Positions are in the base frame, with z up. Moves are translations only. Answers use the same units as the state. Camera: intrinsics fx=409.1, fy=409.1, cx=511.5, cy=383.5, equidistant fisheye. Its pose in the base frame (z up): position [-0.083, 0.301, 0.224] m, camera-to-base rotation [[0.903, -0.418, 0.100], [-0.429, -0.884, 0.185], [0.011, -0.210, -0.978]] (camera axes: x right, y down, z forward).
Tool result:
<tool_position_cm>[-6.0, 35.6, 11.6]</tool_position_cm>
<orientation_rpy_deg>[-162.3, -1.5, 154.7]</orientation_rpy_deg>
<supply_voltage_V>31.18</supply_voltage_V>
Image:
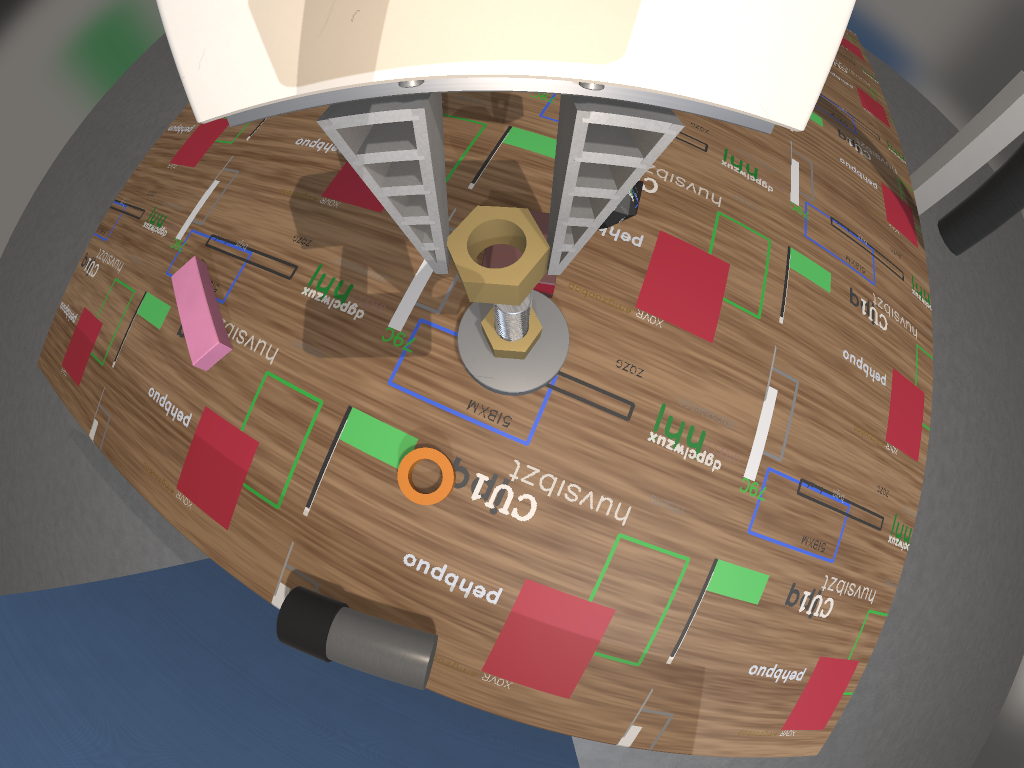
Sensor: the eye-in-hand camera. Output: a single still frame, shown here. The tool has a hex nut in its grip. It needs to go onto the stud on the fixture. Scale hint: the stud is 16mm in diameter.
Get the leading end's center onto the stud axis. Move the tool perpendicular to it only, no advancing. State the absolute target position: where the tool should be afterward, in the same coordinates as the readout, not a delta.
[-5.3, 36.1, 11.6]
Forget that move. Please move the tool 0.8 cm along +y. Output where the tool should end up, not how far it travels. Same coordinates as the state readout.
[-6.0, 36.4, 11.6]
